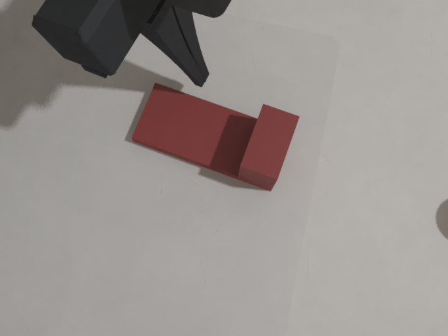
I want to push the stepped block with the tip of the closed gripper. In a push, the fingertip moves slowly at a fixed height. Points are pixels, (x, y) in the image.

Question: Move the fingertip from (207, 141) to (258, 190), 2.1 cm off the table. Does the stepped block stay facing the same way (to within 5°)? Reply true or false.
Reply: false
